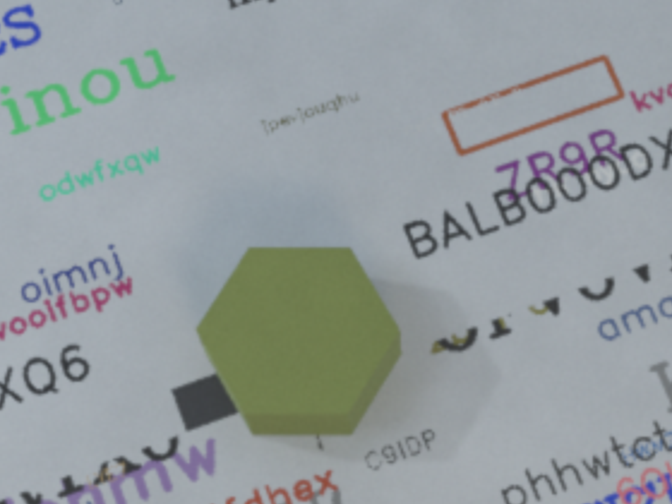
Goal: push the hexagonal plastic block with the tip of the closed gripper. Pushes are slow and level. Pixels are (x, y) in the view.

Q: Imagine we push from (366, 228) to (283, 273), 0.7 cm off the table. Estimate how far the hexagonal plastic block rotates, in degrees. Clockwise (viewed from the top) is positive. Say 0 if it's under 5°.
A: -17
